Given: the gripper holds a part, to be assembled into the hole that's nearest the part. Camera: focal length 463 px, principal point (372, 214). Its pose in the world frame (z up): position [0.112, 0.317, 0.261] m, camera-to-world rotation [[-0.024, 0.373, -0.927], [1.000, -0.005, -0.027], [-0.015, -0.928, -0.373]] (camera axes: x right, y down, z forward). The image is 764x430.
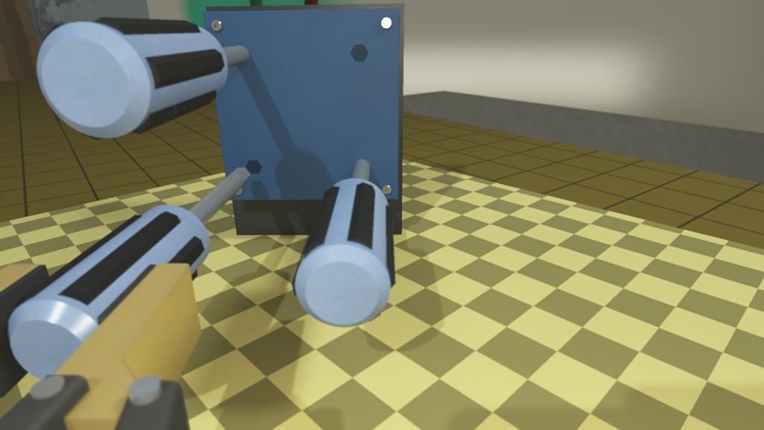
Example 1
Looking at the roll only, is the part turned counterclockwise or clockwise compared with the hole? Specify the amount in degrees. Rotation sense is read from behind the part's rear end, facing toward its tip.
0°

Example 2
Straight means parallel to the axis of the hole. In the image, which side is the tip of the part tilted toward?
Right
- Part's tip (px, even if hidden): (242, 174)
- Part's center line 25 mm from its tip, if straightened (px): (225, 192)

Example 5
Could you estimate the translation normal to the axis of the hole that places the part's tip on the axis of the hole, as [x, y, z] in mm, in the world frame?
[0.0, 2.8, 0.8]
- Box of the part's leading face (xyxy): [236, 168, 249, 180]

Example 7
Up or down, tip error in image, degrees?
Up 2°

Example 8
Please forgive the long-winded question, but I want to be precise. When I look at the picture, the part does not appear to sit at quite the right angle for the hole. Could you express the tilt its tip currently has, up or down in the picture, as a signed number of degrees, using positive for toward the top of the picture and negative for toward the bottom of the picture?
+2°
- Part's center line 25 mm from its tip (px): (221, 194)

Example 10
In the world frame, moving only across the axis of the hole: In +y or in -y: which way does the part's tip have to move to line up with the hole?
+y

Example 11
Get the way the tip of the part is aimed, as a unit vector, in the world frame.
[-1.00, 0.06, 0.03]
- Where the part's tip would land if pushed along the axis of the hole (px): (248, 168)
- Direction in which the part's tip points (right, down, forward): [0.09, -0.40, 0.91]

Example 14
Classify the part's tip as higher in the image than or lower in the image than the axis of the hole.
Lower
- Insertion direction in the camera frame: [0.02, -0.37, 0.93]
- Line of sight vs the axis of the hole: 22°
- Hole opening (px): (253, 167)
